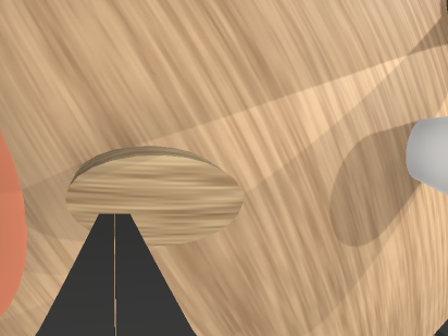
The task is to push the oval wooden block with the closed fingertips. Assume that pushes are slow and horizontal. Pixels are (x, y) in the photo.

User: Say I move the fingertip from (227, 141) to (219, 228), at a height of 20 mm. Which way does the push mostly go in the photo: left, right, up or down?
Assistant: down

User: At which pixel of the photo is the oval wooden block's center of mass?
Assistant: (153, 193)

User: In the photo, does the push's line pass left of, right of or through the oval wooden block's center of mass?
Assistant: Right of it

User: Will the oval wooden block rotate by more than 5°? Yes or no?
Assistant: Yes
